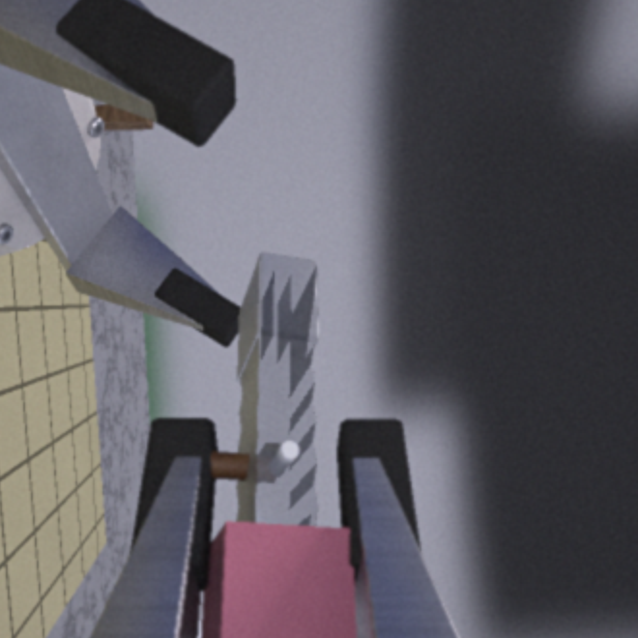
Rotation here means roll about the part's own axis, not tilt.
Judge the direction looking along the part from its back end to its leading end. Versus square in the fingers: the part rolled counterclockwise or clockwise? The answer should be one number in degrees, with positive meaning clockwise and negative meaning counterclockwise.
14

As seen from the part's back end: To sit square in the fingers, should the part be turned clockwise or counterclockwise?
counterclockwise

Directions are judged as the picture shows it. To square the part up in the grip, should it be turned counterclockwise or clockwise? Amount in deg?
counterclockwise, 14°

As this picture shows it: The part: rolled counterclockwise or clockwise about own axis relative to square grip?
clockwise
